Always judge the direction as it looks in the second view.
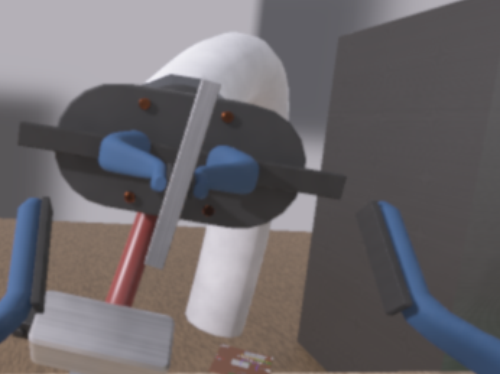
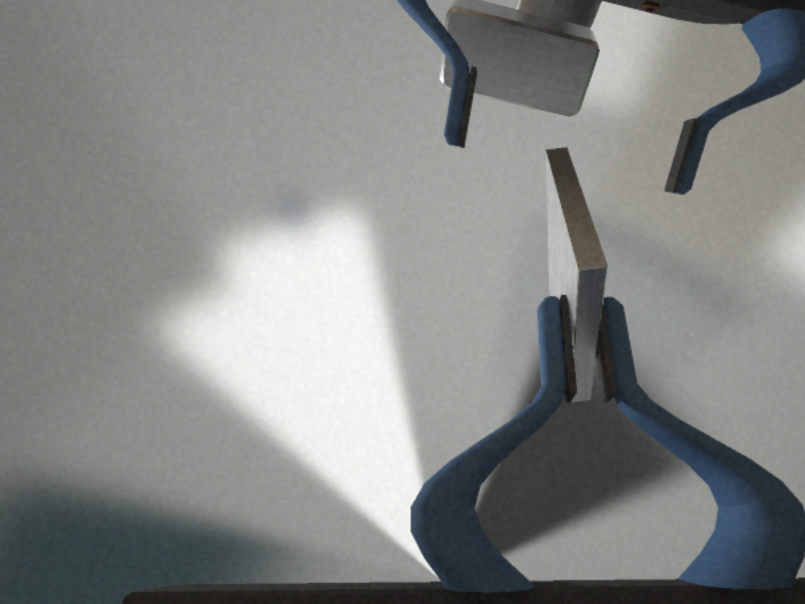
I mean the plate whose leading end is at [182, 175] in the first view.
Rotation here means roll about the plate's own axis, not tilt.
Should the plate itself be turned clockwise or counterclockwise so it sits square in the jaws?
Clockwise
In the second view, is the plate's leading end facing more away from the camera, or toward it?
Away
